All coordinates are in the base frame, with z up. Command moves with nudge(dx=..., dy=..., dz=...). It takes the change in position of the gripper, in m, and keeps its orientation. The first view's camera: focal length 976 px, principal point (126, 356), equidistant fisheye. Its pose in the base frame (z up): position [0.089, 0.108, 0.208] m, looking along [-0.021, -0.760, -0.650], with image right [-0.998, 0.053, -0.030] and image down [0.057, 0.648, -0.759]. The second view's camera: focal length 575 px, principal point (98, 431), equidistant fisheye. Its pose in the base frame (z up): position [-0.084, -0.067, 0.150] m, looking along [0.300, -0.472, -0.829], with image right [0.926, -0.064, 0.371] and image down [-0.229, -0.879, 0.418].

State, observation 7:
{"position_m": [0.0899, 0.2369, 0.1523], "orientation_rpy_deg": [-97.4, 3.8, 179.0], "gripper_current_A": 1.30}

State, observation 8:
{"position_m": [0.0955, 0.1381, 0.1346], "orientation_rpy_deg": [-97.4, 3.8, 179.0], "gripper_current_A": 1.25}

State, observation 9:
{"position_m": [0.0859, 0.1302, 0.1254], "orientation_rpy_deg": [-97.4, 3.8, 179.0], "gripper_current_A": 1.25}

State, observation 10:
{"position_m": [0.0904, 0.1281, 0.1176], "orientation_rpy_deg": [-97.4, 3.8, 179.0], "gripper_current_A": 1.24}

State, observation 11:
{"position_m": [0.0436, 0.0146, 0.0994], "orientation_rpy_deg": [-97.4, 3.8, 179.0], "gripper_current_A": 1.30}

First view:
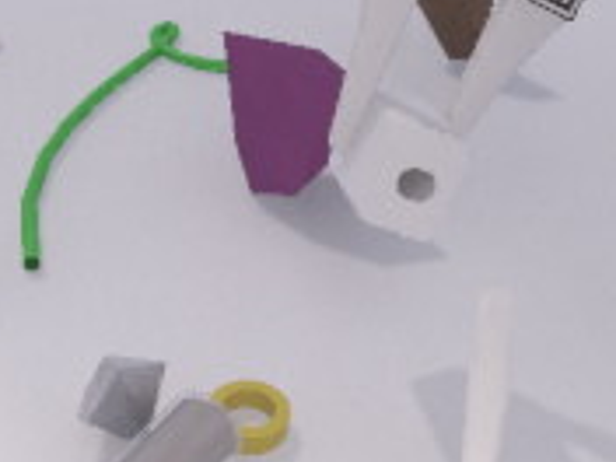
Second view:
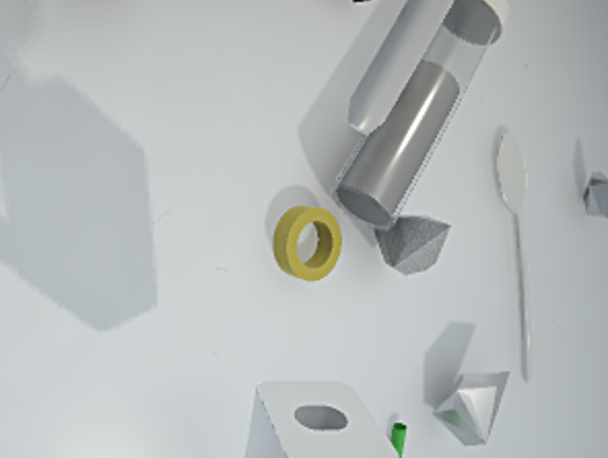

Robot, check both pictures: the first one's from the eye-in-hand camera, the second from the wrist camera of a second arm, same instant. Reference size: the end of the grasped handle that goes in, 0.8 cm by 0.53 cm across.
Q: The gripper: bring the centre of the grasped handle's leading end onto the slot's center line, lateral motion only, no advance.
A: nudge(dx=0.0015, dy=-0.0003, dz=0.0024)
